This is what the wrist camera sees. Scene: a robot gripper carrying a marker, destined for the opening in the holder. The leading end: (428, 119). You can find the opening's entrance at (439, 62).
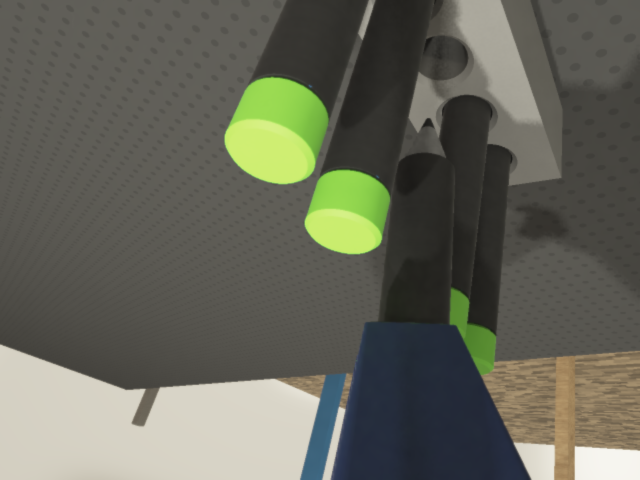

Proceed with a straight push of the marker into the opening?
Not yet. Tilt the marker's rear end 5° left, pivoting on its leading end. Then push it straight in.
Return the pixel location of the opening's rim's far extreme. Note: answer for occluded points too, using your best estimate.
(435, 83)
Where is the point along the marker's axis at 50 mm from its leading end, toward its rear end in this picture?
(417, 269)
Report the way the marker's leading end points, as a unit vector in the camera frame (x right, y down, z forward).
[0.16, -0.85, 0.50]
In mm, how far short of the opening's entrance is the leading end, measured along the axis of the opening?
25.1 mm
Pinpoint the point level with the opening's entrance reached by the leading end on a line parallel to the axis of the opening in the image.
(439, 62)
